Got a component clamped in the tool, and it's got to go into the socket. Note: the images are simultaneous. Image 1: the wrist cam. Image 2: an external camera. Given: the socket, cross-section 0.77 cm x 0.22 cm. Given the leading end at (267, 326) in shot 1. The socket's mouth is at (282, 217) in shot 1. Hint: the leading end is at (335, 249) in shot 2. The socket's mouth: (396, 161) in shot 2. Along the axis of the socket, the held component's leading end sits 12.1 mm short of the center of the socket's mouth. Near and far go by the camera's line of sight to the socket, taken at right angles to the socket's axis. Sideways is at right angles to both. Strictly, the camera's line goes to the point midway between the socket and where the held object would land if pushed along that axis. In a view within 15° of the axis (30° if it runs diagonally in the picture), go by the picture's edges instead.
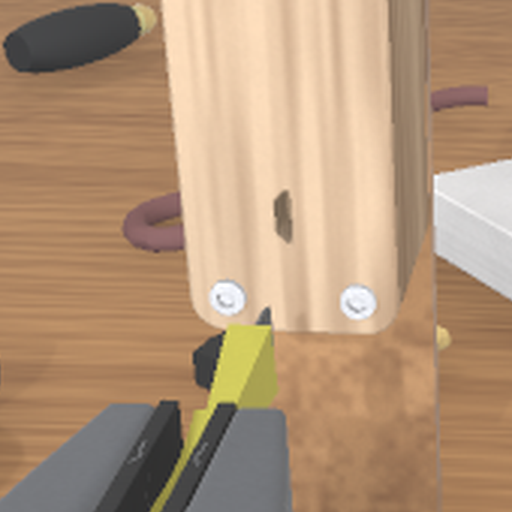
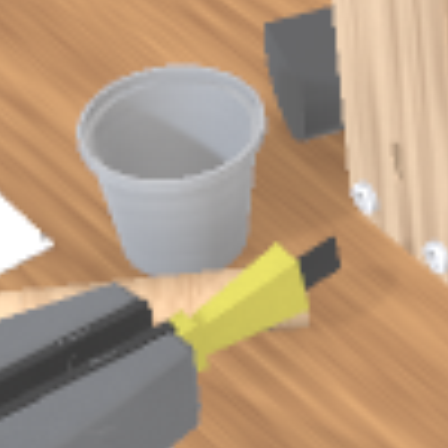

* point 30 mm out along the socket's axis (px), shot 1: (231, 308)
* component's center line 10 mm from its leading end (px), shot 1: (249, 367)
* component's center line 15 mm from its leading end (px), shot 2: (254, 300)
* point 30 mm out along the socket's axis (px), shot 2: (232, 246)
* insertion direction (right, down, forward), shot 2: [0.82, -0.36, 0.44]
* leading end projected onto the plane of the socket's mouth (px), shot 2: (399, 215)
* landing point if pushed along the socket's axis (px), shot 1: (285, 289)
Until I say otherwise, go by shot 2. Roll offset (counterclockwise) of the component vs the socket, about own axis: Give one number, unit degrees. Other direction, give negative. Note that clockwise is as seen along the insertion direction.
0
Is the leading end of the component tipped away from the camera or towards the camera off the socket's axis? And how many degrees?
6 degrees towards
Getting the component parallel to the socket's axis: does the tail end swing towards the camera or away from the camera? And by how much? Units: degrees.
6 degrees towards
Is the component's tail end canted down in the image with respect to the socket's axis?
yes
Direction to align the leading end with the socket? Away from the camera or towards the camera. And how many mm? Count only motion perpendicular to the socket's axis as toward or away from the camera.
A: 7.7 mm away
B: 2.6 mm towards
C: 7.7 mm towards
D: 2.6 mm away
C
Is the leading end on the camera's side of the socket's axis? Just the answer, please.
no
